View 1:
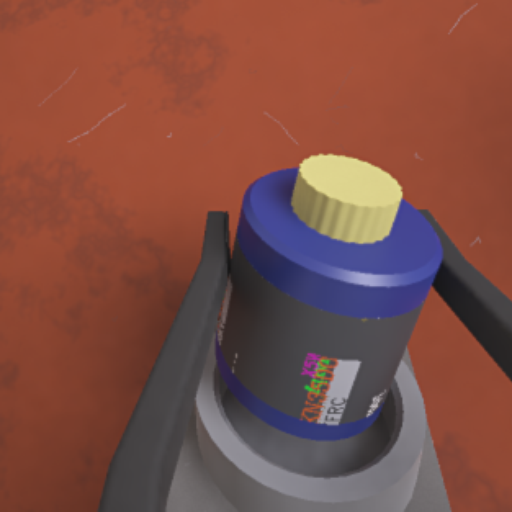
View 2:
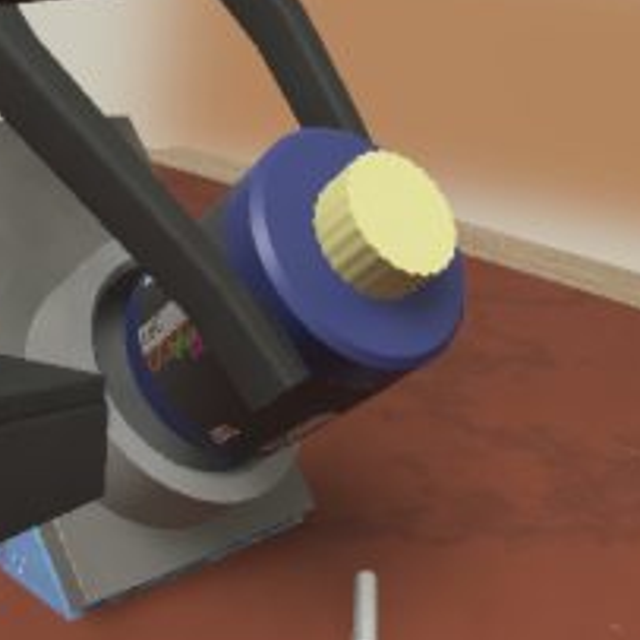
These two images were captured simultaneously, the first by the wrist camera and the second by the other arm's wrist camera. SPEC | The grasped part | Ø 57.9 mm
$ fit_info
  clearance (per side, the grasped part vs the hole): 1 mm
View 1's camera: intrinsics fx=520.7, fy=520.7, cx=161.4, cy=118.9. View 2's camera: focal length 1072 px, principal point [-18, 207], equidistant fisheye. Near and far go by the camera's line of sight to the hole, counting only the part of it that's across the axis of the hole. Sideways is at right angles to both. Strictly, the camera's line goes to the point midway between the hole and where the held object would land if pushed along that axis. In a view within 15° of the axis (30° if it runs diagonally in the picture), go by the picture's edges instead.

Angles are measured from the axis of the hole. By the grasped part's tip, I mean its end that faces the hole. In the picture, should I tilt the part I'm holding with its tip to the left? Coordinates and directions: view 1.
No
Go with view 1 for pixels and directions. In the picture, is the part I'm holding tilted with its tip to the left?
Yes
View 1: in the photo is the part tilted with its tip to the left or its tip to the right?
left
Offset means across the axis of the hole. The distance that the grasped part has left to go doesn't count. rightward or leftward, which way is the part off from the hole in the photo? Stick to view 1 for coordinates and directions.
leftward
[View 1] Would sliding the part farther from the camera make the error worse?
Yes
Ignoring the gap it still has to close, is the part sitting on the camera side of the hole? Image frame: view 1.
No
